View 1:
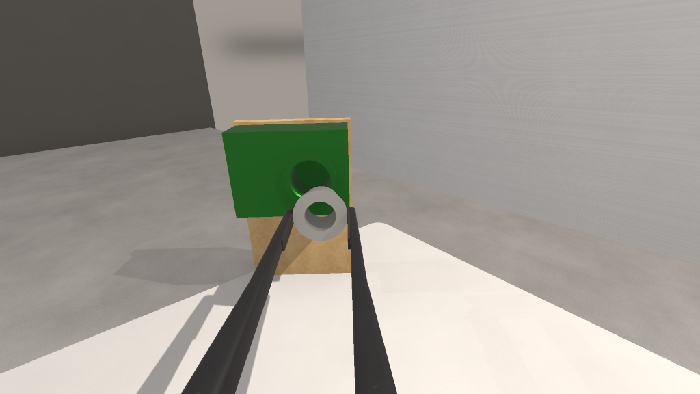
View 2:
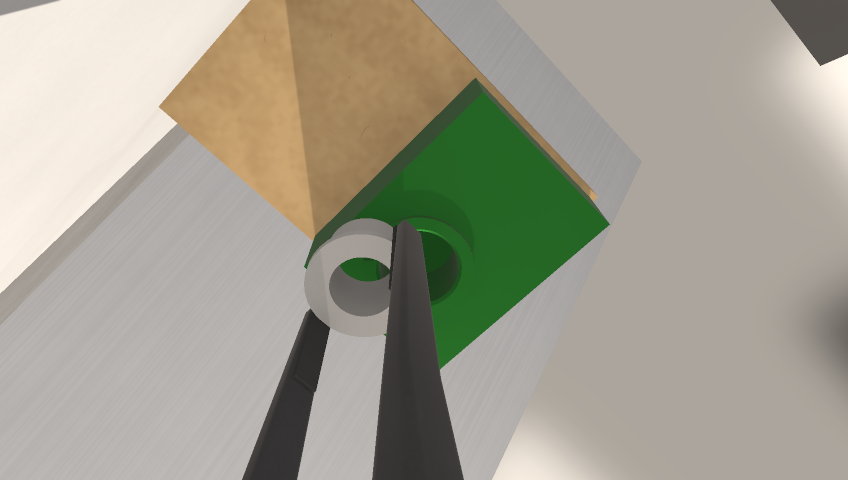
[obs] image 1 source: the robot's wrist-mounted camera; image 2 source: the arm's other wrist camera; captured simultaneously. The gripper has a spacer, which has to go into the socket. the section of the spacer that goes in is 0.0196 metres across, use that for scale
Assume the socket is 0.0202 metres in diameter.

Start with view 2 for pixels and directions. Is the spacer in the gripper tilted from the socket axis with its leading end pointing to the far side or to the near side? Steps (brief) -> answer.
Leading end at (367, 254)
10 mm back along its center line: (364, 273)
If it were straight, that would be at (364, 271)
The difference has a component of 1.7 px to the far side
At about 3.87 px/mm, that's 1.7 / 3.87 = 0.4 mm
Its rear end leans asin(0.4 / 10) = 2° that way, so its leading end points to the near side
Answer: near side

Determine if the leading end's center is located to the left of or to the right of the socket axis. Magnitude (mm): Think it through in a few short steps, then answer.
Leading end at (367, 254), socket at (418, 269)
Gap along the axis ≈ 1.9 mm
Pushed straight in, it lands at (367, 251)
Its miss has a component of 52.3 px left
Scale that way ≈ 3.98 px/mm
Offset = 52.3 / 3.98 = 13.1 mm
Answer: 13.1 mm left

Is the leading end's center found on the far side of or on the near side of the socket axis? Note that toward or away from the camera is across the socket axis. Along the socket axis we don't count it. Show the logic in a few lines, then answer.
View 2: leading end at (367, 254), socket at (418, 269)
View 1: leading end at (321, 203), socket at (309, 180)
Let g be the gap along the axis, d the offset away from view 2's camera, and s the offset to the right in view 2
s ≈ -13.2 mm
In view 2 it looks -3.9 mm out along the axis: 0.42 g + 0.91 d + 0.08 s = -3.9
In view 1 it looks 9.9 mm out along the axis: 0.34 g - 0.82 d - 0.46 s = 9.9
Solving: g = 1.8 mm, d = -3.9 mm
Answer: near side

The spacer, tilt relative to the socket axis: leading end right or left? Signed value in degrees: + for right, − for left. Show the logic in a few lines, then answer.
Leading end at (367, 254)
10 mm back along its center line: (364, 273)
If it were straight, that would be at (364, 271)
The difference has a component of 0.3 px right
At about 4.28 px/mm, that's 0.3 / 4.28 = 0.1 mm
Its rear end leans asin(0.1 / 10) = 1° that way, so its leading end points left
Answer: -1
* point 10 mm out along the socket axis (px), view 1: (307, 187)
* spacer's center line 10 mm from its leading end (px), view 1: (320, 211)
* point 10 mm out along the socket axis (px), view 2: (419, 286)
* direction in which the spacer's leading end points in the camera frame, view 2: [-0.02, -0.42, 0.91]
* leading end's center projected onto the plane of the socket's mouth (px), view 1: (321, 202)
